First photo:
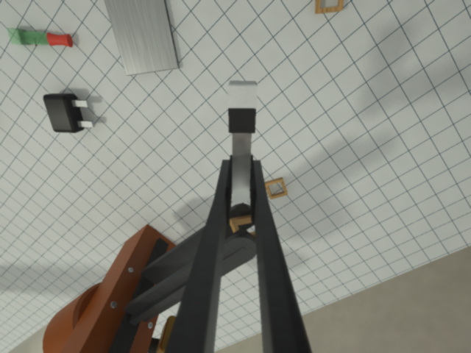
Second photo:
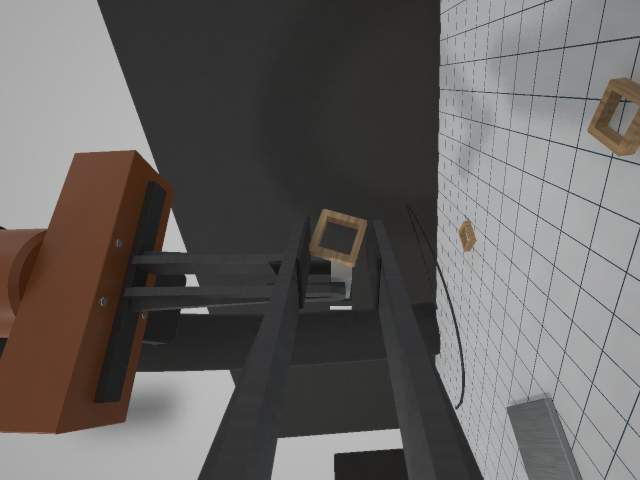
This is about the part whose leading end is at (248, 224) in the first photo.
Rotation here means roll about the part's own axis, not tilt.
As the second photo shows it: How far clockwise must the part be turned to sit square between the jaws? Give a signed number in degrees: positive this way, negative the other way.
-18

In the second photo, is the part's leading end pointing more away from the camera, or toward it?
away

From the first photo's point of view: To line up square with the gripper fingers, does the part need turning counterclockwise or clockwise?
clockwise
